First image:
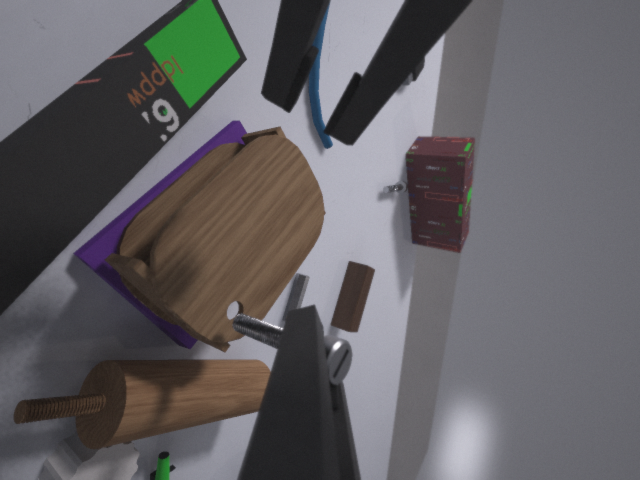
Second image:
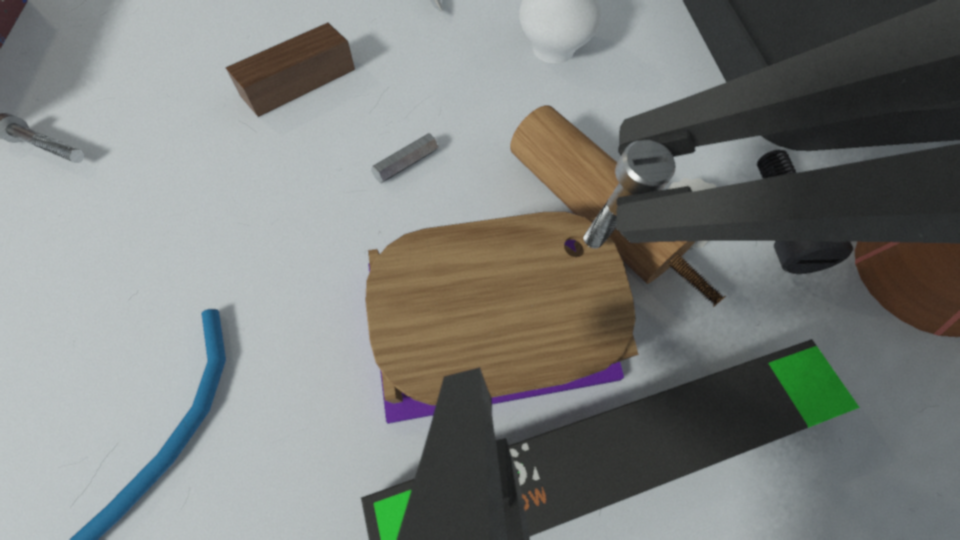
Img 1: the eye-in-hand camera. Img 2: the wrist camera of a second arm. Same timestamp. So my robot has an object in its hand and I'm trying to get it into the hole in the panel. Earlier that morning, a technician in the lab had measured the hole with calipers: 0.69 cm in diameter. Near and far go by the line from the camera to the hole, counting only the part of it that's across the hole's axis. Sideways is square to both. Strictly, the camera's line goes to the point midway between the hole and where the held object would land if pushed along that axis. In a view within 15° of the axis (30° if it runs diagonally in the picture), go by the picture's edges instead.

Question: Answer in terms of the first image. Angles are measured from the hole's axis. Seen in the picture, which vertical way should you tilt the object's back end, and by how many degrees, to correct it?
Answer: Up, 2°
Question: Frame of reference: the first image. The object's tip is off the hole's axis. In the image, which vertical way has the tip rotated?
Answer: Up
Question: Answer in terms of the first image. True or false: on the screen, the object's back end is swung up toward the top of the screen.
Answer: False
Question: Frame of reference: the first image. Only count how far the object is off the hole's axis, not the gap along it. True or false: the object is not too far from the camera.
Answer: True
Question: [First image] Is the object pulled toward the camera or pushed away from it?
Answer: pulled
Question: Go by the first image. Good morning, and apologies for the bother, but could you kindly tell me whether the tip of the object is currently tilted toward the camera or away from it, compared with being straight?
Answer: Toward
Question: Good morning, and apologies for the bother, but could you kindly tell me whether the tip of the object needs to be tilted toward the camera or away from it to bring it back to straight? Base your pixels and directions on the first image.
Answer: Away
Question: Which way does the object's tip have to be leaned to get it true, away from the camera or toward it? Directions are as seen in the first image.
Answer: Away
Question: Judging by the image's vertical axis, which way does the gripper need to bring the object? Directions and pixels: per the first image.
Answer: Up
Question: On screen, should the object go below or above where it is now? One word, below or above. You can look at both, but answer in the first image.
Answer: above
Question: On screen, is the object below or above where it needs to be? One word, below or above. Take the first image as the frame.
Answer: below
